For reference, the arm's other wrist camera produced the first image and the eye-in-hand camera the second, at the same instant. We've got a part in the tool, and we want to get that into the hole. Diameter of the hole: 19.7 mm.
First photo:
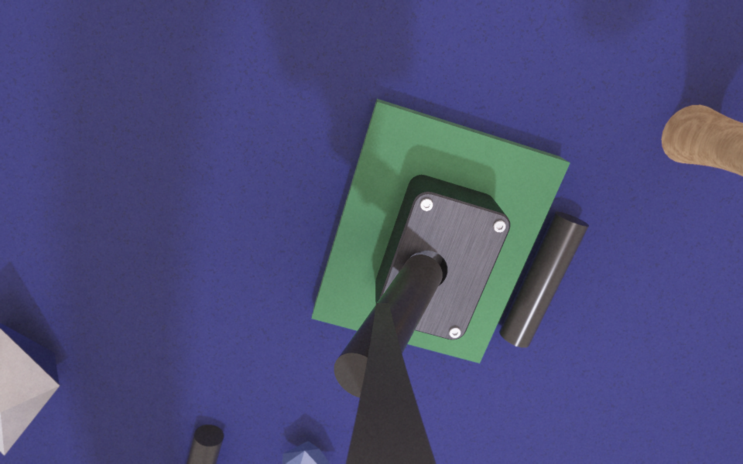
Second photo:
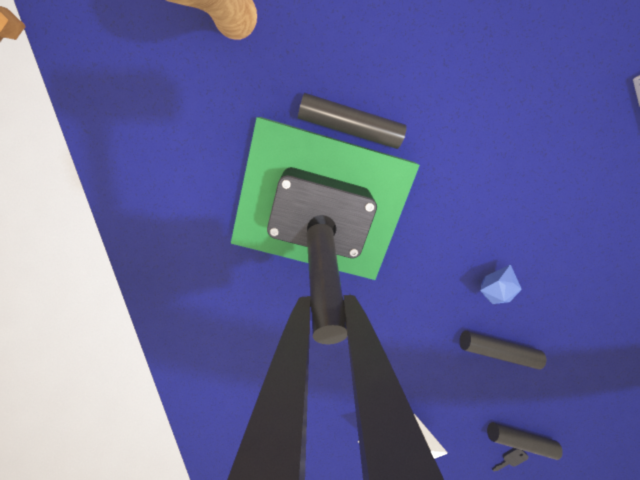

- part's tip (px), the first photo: (423, 272)
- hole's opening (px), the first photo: (425, 270)
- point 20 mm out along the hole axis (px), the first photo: (430, 291)
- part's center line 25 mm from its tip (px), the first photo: (405, 300)
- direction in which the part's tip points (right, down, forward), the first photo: [0.36, -0.38, 0.85]
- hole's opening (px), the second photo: (321, 229)
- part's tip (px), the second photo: (319, 233)
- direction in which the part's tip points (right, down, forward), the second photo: [-0.07, -0.67, 0.74]
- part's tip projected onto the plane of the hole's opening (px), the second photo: (319, 231)
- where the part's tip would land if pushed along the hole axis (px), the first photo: (422, 268)
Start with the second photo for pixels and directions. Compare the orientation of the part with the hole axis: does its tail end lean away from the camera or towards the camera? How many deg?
21.4 degrees away
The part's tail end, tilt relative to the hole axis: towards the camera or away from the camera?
away
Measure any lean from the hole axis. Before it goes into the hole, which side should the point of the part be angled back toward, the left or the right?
It should be angled back toward the right.
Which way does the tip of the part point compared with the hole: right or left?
Left
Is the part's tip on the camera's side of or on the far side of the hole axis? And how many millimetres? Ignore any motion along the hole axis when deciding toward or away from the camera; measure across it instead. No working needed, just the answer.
1.8 mm to the far side
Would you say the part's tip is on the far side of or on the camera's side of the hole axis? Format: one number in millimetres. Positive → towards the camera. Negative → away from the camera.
-1.8
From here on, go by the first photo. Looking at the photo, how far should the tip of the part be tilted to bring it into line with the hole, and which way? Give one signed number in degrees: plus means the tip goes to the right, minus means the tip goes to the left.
-21.6°
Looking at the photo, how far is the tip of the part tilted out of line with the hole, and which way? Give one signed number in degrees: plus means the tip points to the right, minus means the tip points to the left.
21.6°
